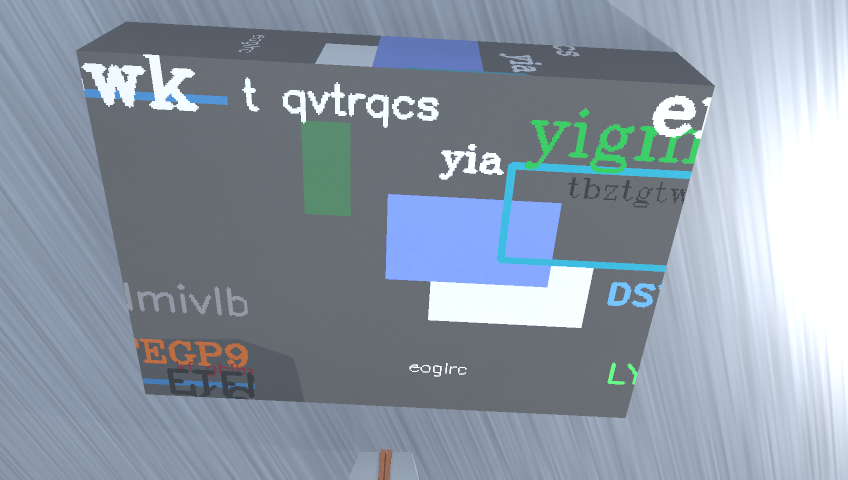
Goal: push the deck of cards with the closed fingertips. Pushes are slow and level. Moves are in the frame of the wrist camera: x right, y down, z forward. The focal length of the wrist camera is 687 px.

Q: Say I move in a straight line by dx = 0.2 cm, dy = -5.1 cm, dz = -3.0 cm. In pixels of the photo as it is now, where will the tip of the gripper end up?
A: (392, 221)

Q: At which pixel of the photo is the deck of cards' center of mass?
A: (394, 234)

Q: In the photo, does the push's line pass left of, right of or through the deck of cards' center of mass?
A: Through it

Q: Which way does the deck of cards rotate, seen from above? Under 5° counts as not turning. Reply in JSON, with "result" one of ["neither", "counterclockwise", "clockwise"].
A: {"result": "neither"}

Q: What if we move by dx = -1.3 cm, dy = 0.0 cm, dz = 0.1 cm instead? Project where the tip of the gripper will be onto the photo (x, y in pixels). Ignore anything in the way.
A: (326, 472)
